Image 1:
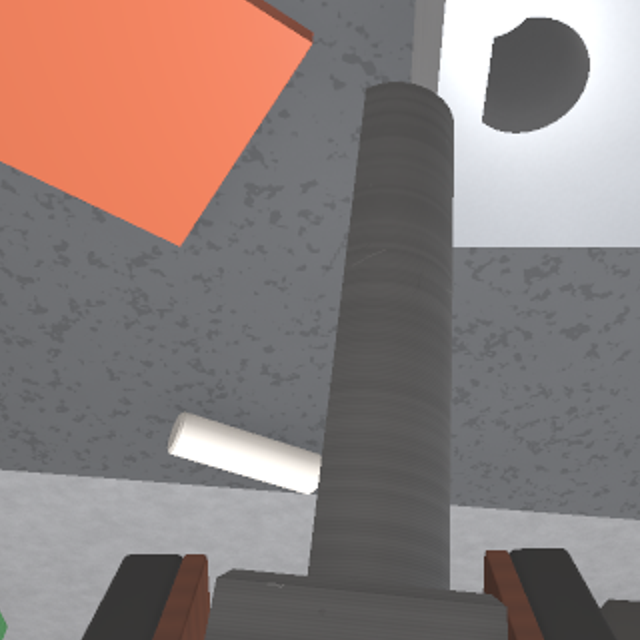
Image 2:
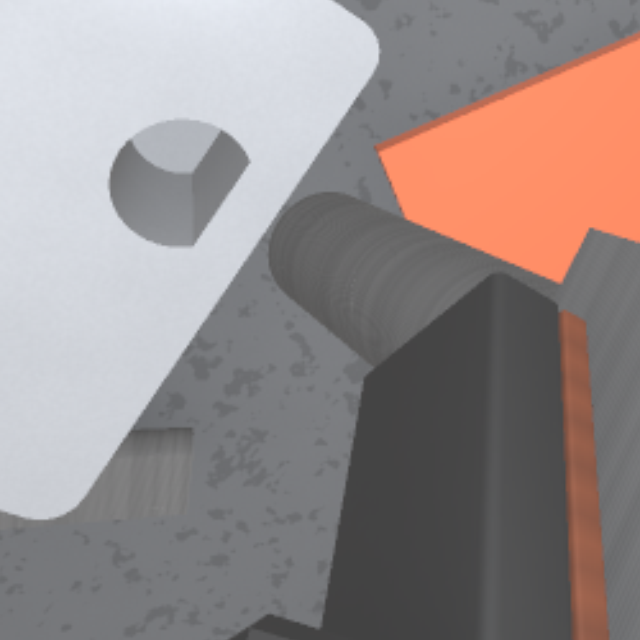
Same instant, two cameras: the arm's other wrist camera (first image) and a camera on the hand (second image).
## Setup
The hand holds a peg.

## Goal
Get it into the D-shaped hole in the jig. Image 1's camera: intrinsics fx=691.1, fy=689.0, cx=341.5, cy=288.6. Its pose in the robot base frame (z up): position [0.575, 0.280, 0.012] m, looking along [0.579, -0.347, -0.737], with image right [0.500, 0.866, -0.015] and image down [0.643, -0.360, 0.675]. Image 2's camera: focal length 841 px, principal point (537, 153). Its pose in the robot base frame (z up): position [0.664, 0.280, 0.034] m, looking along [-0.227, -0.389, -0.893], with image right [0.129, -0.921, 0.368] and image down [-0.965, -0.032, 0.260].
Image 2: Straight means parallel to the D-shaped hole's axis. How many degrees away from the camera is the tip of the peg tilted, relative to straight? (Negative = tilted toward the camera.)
6°
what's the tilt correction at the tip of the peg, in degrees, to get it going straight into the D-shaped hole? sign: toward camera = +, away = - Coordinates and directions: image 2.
+6°
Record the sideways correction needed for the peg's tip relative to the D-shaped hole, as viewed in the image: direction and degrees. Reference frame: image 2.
Right, 12°
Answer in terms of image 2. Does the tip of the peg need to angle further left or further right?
Further right
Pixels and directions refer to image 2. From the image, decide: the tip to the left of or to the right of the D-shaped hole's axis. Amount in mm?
right, 16.4 mm
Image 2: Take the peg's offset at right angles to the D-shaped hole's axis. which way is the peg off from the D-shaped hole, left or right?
right
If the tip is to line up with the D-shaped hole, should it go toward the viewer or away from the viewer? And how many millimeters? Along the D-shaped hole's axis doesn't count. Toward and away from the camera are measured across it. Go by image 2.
toward, 10.6 mm
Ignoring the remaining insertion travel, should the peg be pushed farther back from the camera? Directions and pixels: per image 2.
No.
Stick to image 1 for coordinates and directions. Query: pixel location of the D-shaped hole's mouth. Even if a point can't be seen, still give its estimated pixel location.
(526, 78)
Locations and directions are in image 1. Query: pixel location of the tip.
(397, 127)
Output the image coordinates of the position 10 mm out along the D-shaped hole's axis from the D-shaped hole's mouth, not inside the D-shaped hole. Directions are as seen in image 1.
(539, 111)
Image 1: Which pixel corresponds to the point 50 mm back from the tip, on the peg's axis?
(371, 463)
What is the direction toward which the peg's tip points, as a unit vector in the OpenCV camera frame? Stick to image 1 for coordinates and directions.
[0.10, -0.82, 0.56]
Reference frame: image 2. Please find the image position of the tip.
(326, 249)
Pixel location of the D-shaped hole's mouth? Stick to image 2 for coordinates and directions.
(183, 184)
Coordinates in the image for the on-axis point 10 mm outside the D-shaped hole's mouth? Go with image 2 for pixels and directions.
(183, 207)
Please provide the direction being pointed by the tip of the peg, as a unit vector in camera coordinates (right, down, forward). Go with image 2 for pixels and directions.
[-0.55, -0.11, 0.83]
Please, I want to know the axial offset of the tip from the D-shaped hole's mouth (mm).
8.2 mm
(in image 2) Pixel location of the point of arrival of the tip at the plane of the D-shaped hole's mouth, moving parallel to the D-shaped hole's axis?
(318, 229)
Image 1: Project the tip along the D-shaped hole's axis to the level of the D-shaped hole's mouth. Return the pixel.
(395, 100)
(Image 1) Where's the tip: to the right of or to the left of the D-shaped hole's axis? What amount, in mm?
left, 19.3 mm
